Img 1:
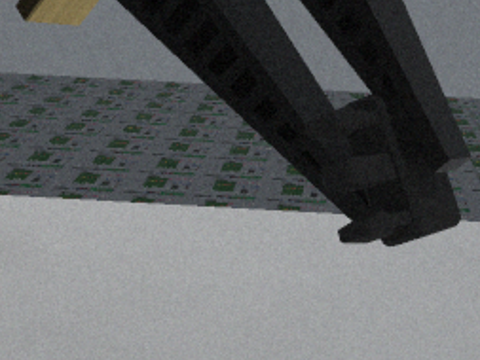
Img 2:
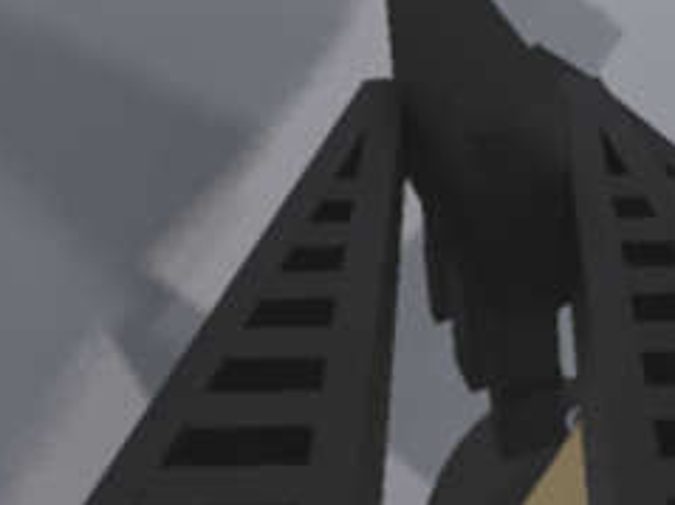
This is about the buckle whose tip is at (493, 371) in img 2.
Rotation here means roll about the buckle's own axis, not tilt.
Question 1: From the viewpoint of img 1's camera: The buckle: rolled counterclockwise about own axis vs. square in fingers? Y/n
No
